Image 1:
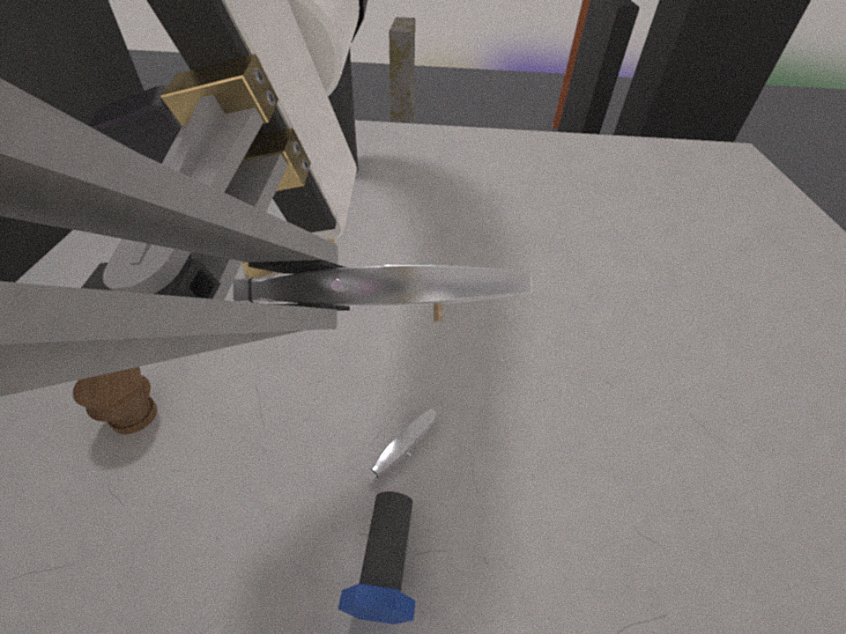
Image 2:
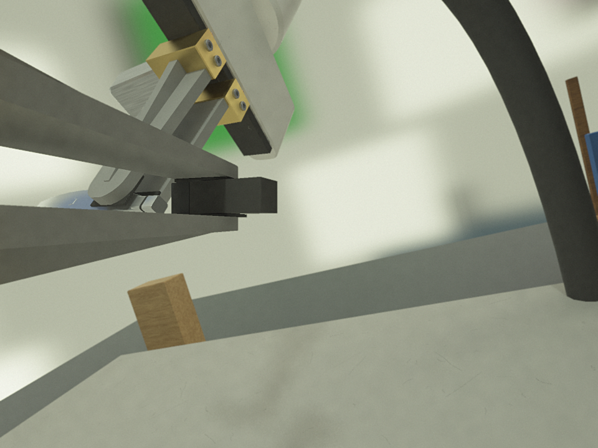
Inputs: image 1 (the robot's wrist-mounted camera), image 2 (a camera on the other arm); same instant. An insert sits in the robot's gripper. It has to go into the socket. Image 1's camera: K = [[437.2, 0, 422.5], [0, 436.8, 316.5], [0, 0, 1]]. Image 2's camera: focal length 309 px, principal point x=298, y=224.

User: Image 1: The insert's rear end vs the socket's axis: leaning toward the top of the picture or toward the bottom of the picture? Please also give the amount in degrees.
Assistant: Up, 1°
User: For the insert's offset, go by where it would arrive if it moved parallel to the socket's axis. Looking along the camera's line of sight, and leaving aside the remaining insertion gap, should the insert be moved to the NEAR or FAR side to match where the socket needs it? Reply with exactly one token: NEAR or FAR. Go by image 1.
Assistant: NEAR
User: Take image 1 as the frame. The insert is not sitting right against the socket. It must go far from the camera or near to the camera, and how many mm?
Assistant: Near to the camera, by 1.6 mm.
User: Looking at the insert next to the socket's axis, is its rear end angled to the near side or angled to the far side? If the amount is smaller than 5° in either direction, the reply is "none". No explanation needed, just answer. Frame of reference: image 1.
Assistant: none
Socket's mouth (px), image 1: x=202, y=286
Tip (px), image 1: x=240, y=291
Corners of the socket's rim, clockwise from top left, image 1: x=200, y=267, x=216, y=284, x=205, y=304, x=188, y=288
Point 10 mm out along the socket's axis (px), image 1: x=232, y=285
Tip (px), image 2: x=159, y=206
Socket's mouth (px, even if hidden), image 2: x=182, y=199
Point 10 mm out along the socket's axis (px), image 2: x=162, y=200
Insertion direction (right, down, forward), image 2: [0.91, 0.00, -0.41]
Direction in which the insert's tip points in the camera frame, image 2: [0.92, 0.00, -0.40]
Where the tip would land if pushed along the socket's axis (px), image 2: x=182, y=205
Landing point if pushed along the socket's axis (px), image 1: x=207, y=291
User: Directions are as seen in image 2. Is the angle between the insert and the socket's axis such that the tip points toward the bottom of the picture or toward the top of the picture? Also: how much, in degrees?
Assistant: 0°
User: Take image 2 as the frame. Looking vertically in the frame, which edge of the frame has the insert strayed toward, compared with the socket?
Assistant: The bottom edge
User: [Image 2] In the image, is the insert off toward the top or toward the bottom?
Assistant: Bottom
